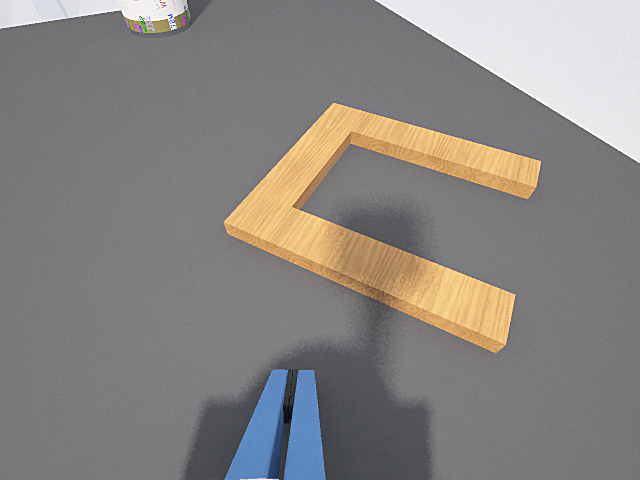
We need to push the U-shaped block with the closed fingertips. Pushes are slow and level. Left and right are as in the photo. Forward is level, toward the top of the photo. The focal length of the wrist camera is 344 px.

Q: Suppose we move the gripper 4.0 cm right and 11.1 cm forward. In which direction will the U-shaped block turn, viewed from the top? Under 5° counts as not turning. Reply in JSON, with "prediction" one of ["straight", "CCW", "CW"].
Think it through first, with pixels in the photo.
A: The push goes from (293, 376) to (367, 190).
In the photo, it goes mostly up.
The center of mass is at (373, 188).
The push's line passes through the center of mass.
Pushing up, through the center of mass, slides it with almost no turn.
Answer: {"prediction": "straight"}

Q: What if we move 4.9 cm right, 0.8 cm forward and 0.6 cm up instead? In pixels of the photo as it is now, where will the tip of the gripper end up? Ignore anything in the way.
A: (410, 353)

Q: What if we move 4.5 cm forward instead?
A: (297, 282)

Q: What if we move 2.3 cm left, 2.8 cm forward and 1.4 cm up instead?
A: (240, 299)
